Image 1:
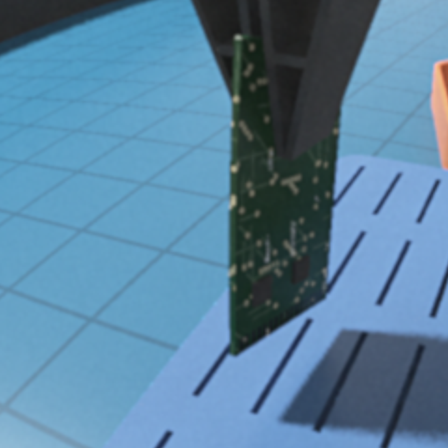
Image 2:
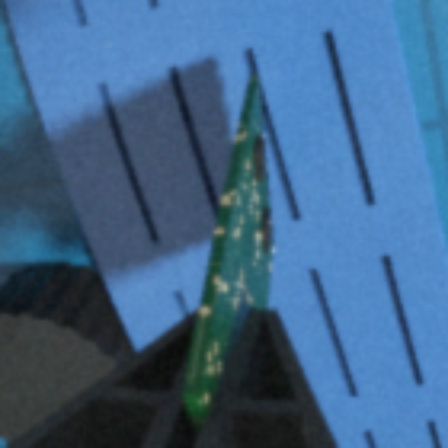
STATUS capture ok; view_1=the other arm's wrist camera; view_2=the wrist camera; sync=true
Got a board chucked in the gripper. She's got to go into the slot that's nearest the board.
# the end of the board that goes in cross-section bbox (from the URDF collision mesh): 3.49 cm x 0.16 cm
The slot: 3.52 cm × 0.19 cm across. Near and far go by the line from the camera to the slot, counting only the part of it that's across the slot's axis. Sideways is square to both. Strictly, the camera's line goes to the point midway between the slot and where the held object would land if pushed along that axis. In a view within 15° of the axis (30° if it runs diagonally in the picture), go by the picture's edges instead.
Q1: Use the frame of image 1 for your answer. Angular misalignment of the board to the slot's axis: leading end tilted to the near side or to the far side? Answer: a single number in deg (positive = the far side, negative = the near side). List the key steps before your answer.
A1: Leading end at (282, 325)
30 mm back along its center line: (287, 198)
If it were straight, that would be at (275, 209)
The difference has a component of 12.9 px to the far side
At about 2.35 px/mm, that's 12.9 / 2.35 = 5.5 mm
Its back end leans asin(5.5 / 30) = 11° that way, so its leading end points to the near side
=> -11

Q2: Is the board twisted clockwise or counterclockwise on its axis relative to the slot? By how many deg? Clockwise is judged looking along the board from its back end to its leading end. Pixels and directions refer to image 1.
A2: 13 deg clockwise

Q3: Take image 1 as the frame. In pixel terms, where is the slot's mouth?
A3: (284, 362)

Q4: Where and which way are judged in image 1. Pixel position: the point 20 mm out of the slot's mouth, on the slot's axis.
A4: (279, 296)

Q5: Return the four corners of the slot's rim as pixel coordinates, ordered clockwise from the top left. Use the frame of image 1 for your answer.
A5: (307, 317), (314, 319), (257, 414), (249, 412)

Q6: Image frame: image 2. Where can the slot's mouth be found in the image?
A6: (272, 138)

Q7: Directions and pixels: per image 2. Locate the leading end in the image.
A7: (262, 163)

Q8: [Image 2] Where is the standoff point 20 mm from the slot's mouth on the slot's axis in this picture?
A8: (255, 182)

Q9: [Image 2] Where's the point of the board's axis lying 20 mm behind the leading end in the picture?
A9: (251, 237)

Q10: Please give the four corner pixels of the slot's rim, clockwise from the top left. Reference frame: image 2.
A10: (242, 50), (251, 48), (301, 219), (292, 221)

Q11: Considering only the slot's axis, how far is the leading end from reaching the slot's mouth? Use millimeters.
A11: 11.7 mm

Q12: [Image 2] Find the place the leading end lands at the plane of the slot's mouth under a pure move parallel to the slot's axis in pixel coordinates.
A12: (271, 138)

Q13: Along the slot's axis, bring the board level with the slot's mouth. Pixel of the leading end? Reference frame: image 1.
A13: (284, 362)

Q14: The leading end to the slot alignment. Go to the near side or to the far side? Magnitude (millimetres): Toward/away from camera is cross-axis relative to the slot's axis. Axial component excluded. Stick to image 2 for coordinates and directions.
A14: 0.1 mm to the near side
